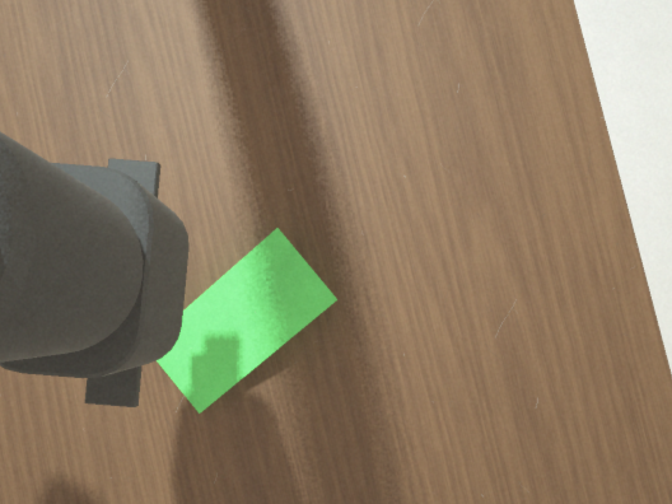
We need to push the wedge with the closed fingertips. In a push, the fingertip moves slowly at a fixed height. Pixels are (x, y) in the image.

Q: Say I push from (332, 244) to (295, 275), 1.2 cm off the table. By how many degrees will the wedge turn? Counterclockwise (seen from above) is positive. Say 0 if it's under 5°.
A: 0
